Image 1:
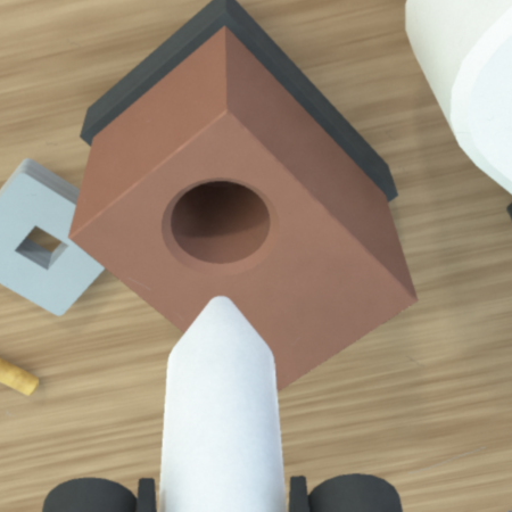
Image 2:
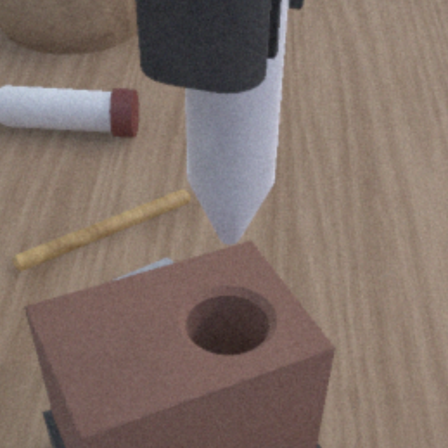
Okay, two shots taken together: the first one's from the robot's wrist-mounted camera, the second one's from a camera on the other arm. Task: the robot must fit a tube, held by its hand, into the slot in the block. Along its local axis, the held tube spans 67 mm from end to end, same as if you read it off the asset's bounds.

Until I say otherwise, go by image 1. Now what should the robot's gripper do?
It's lined up and straight, so guide it straight in.
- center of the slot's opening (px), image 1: (220, 228)
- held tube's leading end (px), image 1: (220, 305)
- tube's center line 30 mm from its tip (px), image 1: (222, 450)
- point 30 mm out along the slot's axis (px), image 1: (221, 337)
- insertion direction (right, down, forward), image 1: [-0.02, -0.52, 0.85]
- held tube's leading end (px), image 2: (229, 238)
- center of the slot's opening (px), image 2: (227, 319)
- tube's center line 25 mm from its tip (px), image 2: (232, 121)
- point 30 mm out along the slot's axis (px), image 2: (230, 205)
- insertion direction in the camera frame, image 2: [-0.03, 0.66, 0.75]
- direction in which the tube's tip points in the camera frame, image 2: [-0.03, 0.66, 0.75]
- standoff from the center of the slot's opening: 22 mm
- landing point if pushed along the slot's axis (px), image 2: (227, 318)
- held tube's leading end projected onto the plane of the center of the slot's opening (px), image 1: (220, 228)
